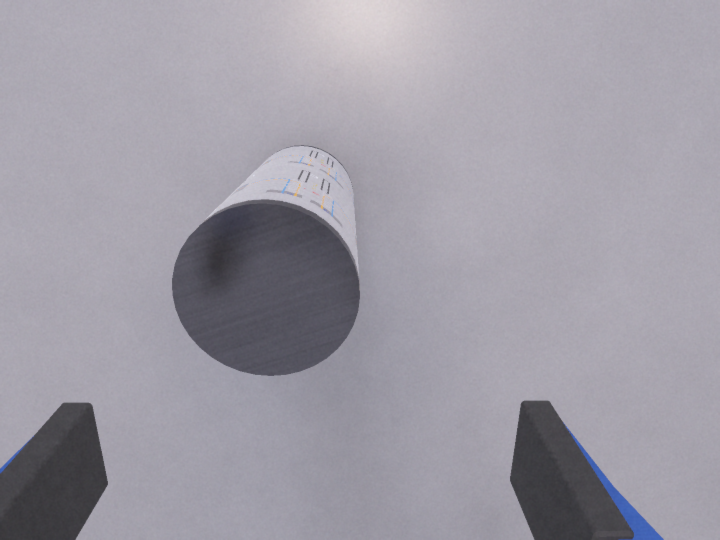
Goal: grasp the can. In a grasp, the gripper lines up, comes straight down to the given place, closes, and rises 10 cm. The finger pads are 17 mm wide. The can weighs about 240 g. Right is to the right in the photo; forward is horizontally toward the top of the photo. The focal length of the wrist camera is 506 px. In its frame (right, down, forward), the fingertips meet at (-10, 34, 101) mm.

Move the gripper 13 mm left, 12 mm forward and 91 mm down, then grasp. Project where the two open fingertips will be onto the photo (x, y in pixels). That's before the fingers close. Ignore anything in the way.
(173, 246) and (402, 247)

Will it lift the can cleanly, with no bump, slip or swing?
Yes.
